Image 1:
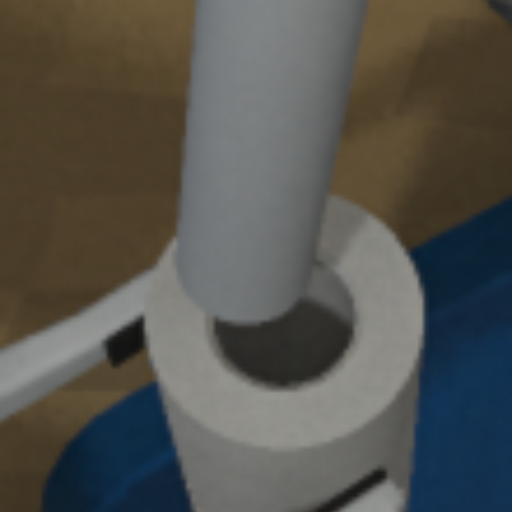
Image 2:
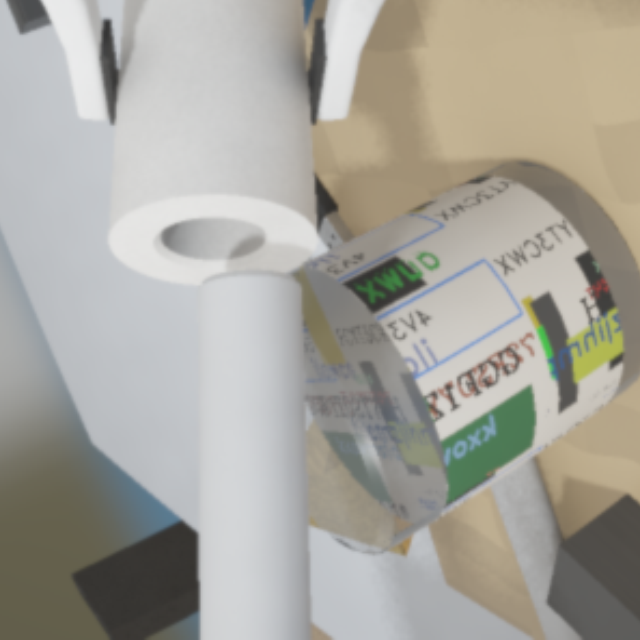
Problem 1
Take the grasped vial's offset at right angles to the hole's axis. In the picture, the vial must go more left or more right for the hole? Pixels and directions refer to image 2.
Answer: More left
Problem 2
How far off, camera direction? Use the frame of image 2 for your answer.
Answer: 1 mm too close to the camera.
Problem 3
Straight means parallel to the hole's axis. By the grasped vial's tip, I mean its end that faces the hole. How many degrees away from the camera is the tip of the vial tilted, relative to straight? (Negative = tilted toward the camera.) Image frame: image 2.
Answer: -8.1°
